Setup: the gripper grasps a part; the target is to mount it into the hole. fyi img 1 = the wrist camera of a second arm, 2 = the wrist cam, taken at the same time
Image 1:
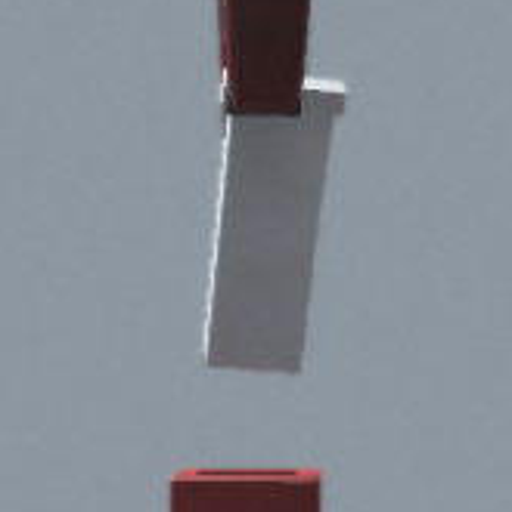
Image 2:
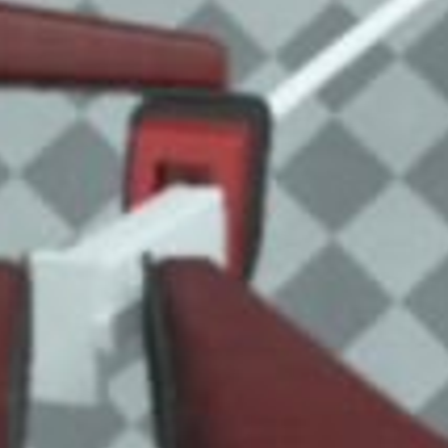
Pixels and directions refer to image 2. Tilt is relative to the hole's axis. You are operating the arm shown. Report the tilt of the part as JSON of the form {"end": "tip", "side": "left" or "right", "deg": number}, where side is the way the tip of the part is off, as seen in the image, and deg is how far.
{"end": "tip", "side": "right", "deg": 17.2}
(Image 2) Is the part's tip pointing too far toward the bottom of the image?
No
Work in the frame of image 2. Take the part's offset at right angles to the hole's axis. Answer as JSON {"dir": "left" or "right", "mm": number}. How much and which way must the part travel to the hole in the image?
{"dir": "left", "mm": 2}
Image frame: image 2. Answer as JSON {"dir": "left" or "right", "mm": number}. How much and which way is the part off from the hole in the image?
{"dir": "right", "mm": 2}
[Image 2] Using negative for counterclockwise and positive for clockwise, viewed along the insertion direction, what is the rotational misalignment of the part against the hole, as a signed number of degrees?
-5.2°
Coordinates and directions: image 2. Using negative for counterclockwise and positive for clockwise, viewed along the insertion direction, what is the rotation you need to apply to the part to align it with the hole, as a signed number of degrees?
+5.2°
